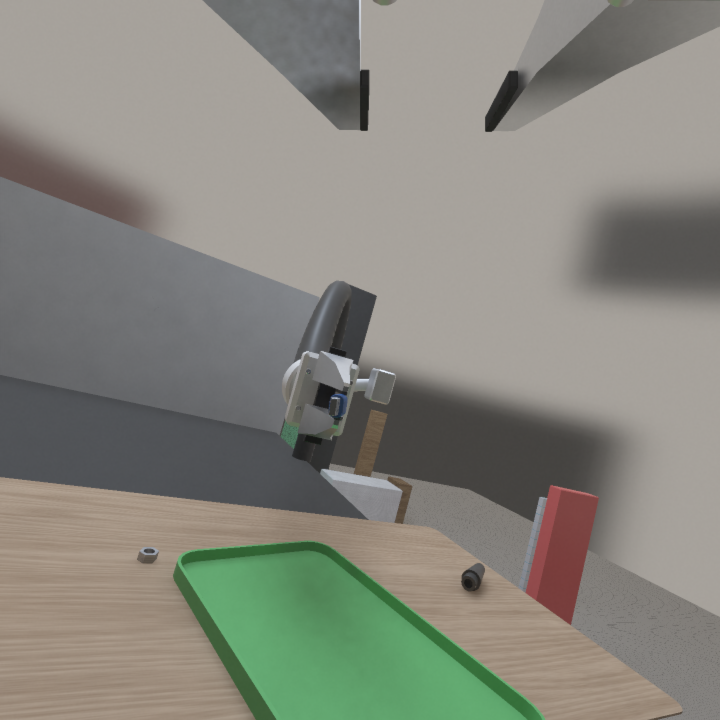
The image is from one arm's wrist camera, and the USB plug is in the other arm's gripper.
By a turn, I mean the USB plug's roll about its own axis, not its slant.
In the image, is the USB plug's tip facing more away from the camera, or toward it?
Toward
